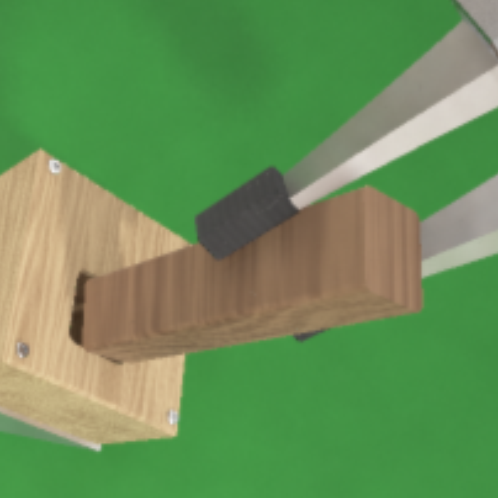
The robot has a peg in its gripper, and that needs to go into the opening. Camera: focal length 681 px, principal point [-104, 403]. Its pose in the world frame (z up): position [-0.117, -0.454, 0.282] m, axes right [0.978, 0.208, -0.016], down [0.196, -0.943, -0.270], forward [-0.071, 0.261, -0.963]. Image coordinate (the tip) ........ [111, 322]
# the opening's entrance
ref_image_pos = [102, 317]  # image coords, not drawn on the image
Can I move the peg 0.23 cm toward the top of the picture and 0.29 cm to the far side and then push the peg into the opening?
Not yet. Roll the peg 9° clockwise, as seen from its back end. Then make that move, and slide it straight in.
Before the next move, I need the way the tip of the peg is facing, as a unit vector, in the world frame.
[-0.52, 0.04, -0.85]
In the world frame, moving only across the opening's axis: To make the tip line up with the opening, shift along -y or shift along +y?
+y
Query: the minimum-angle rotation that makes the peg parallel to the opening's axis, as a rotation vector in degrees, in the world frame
[-2, 0, 1]
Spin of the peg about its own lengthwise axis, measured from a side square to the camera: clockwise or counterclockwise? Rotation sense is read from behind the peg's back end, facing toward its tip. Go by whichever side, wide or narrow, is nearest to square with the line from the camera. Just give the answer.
Clockwise
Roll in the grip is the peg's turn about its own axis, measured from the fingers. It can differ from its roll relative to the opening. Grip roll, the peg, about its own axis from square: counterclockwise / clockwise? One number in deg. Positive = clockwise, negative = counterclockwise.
-22
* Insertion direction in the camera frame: [-0.50, 0.13, 0.86]
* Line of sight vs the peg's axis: 48°
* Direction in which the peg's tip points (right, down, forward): [-0.49, 0.09, 0.87]
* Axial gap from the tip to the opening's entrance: 0.56 cm
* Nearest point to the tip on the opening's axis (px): [114, 313]
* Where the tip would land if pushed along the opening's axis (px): [98, 325]
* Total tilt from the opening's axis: 2°
